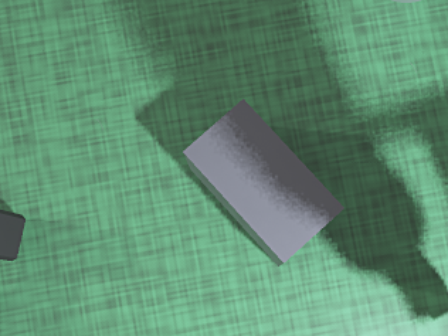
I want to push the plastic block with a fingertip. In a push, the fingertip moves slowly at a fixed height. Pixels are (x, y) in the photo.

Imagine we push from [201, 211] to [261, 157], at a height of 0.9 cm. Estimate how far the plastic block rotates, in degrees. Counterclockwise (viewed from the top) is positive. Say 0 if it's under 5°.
-47
